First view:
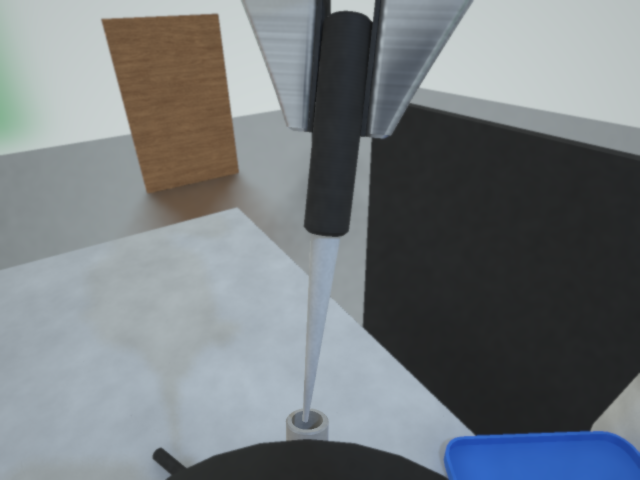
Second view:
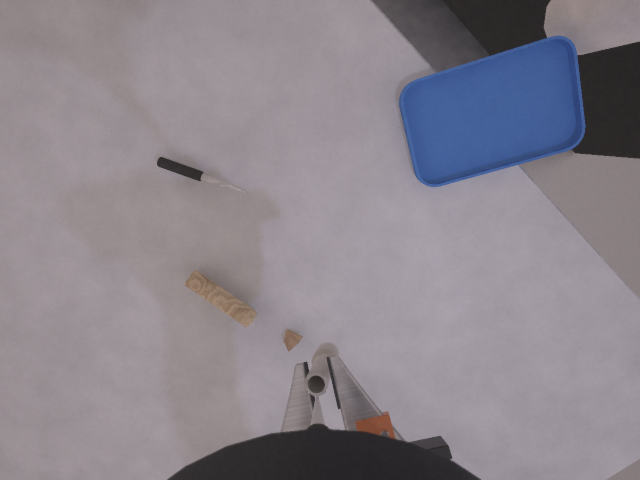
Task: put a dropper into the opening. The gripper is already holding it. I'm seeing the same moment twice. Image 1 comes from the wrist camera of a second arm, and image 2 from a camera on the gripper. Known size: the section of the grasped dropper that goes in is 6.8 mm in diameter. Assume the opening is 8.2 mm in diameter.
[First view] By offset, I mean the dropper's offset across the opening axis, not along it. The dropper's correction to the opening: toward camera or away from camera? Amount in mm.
Away from camera, 4.9 mm.
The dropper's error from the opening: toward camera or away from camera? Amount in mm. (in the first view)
Toward camera, 4.9 mm.
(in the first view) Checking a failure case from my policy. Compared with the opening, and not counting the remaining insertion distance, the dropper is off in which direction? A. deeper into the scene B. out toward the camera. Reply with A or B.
B
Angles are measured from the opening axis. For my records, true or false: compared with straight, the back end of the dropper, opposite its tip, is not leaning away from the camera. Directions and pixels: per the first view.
True
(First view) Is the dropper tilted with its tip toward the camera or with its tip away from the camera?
It's tilted 2° with its tip away from the camera.
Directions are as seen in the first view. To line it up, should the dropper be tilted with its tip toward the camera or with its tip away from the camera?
Tilt it 2° with its tip toward the camera.
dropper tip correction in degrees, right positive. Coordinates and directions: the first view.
6
